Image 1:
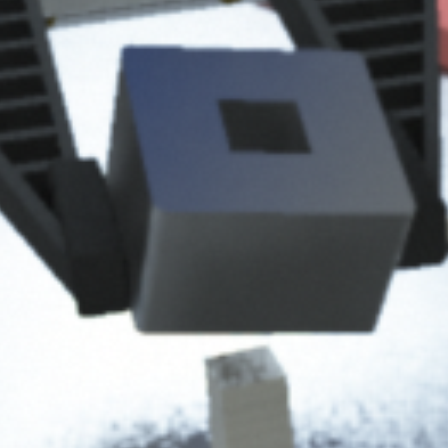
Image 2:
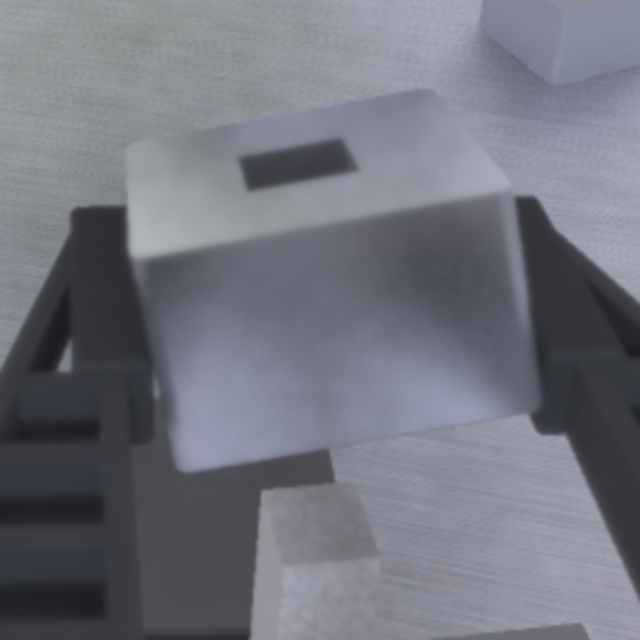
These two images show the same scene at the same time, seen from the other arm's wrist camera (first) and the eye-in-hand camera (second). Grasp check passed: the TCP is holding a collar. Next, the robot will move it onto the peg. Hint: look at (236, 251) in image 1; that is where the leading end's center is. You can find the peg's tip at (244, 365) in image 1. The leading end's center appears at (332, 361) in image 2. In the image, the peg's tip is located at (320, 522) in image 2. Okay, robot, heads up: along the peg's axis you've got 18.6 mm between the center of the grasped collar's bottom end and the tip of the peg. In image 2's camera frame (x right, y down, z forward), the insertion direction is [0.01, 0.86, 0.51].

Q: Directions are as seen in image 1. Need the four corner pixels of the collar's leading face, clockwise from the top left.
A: (101, 170), (328, 174), (379, 337), (133, 338)

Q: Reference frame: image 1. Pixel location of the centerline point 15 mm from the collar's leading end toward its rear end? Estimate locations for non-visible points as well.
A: (256, 159)

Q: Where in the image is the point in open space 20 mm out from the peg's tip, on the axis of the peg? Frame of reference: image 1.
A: (233, 232)

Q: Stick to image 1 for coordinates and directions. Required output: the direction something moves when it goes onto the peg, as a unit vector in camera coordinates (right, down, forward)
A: [0.09, 0.80, 0.59]

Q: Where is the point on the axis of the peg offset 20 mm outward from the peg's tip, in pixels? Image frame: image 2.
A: (336, 372)

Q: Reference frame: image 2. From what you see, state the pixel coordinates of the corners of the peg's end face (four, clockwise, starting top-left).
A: (261, 490), (354, 481), (381, 557), (283, 567)

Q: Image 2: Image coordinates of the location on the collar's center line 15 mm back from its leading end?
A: (305, 214)

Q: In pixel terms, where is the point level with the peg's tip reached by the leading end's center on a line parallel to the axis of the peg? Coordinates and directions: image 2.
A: (317, 499)

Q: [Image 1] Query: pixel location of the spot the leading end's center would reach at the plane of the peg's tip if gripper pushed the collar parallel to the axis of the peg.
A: (247, 376)

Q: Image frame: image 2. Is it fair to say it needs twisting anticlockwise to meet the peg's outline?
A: Yes

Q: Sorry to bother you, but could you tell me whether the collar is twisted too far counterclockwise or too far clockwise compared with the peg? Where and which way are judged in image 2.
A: Clockwise

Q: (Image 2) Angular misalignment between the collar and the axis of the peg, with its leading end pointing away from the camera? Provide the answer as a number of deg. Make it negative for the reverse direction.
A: -14

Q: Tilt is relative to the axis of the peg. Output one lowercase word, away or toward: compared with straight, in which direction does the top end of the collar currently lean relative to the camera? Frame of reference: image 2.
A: away

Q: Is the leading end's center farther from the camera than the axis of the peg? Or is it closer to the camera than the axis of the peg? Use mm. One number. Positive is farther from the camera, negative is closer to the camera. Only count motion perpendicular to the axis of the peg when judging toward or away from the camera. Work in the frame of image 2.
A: 2.9

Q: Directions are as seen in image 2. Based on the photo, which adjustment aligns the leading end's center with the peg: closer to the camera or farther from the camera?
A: closer

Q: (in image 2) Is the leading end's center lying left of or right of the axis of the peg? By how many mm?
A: left, 0.5 mm

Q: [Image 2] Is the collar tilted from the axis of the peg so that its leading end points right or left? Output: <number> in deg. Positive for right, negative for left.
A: 15

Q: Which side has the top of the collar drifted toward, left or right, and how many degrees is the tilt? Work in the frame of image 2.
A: Left, 15°

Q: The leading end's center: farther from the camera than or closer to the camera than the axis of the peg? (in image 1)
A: closer

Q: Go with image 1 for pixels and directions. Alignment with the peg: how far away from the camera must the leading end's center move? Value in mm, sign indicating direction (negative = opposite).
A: 3.0
